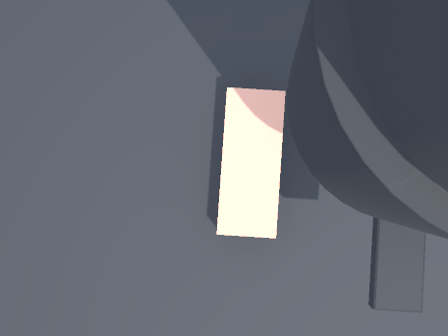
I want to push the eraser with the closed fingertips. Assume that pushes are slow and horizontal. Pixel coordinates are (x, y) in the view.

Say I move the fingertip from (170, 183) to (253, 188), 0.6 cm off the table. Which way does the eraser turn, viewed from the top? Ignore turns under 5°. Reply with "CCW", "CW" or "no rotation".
CCW
